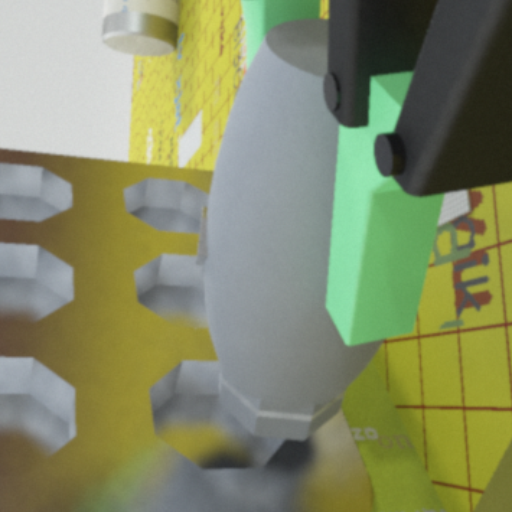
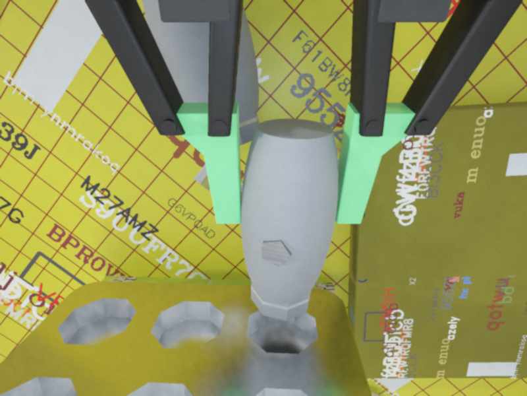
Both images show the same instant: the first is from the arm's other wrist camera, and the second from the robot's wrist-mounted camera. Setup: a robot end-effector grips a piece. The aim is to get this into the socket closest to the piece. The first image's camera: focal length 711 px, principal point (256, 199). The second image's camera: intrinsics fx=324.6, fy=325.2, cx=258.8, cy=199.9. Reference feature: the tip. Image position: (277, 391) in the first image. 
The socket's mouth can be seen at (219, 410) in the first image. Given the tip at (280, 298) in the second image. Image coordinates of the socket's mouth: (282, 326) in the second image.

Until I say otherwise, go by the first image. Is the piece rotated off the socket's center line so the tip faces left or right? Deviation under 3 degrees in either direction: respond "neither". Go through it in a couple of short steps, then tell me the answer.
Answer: Tip at (277, 391)
50 mm back along its center line: (322, 194)
If it were straight, that would be at (351, 189)
The difference has a component of 26.0 px left
At about 5.83 px/mm, that's 26.0 / 5.83 = 4.5 mm
Its rear end leans asin(4.5 / 50) = 5° that way, so its tip points right
Answer: right

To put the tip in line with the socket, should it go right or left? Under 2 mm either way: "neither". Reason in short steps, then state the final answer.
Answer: Tip at (277, 391), socket at (219, 410)
Gap along the axis ≈ 5.1 mm
Pushed straight in, it lands at (271, 408)
Its miss has a component of 48.1 px right
Scale that way ≈ 4.78 px/mm
Offset = 48.1 / 4.78 = 10.1 mm
Answer: left

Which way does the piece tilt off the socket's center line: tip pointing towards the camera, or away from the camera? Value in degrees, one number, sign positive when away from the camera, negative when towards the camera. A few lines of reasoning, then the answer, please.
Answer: If it were straight, the piece would be seen about 47° from end-on
It's seen about 42° from end-on
Its rear end leans 47 - 42 = 5° towards the camera, so its tip points away from the camera
Answer: 5

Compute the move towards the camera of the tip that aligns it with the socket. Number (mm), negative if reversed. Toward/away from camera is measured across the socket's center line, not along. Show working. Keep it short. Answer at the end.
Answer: The first image: tip at (277, 391), socket at (219, 410)
The second image: tip at (280, 298), socket at (282, 326)
Let g be the gap along the axis, d the offset away from the first image's camera, and s the offset to the right in the first image
s ≈ 10.1 mm
In the first image it looks 7.3 mm out along the axis: 0.69 g + 0.72 d - 0.03 s = 7.3
In the second image it looks -0.9 mm across the axis (right is positive): -0.91 d + 0.42 s = -0.9
Solving: g = 5.1 mm, d = 5.7 mm
Answer: 5.7
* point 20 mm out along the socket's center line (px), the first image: (242, 339)
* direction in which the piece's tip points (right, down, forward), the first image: [-0.14, 0.82, 0.56]
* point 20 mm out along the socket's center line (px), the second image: (283, 285)
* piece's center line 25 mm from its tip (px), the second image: (284, 252)
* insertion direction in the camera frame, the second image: [0.00, 0.94, 0.34]
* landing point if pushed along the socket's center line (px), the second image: (280, 308)

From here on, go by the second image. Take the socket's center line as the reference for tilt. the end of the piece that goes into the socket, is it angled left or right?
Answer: left
